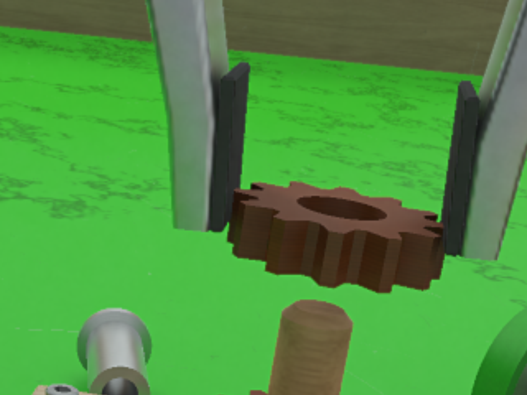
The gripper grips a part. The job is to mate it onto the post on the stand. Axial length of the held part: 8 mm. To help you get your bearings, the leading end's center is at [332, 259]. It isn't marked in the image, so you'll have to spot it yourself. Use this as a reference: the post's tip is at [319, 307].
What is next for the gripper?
It's lined up and straight, so guide it straight on.

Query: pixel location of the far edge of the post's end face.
[320, 300]

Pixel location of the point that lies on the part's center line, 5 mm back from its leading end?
[338, 228]

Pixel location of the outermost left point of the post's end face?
[294, 302]

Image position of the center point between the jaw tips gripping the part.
[335, 229]

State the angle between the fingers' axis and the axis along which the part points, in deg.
4 degrees

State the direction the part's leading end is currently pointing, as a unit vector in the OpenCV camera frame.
[-0.14, 0.93, 0.34]

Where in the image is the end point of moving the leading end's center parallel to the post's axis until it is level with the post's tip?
[323, 306]
